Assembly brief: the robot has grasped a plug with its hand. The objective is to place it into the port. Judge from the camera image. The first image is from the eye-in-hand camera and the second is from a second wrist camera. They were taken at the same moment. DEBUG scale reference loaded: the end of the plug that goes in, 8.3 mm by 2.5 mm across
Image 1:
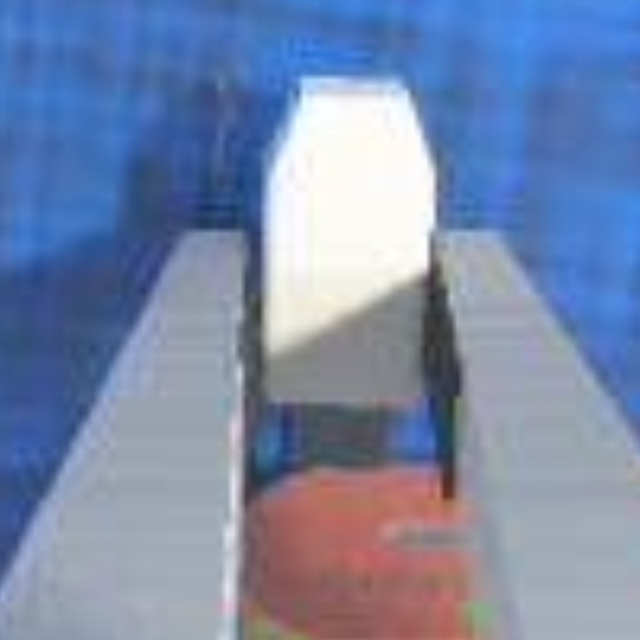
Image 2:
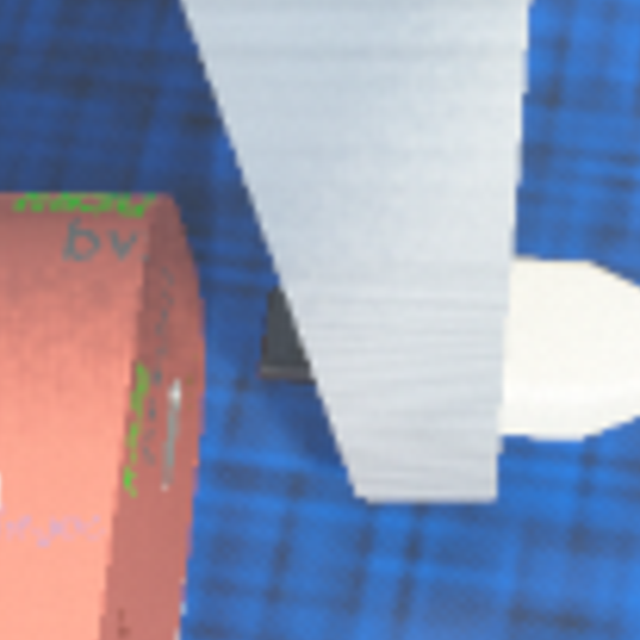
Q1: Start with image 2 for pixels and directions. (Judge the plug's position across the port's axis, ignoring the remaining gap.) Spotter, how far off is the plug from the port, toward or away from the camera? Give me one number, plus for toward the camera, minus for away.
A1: -3.6 mm
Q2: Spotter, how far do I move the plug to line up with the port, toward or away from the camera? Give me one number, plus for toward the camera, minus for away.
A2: +3.6 mm
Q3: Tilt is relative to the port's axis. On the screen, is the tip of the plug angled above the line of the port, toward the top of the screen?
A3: Yes
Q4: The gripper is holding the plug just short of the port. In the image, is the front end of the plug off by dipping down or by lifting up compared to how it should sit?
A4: up
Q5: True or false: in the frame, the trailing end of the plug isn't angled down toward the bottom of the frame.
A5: False
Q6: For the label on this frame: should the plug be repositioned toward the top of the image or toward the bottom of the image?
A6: Bottom
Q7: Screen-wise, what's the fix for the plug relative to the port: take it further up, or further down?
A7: Take it further down on the screen.
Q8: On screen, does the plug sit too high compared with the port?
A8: Yes
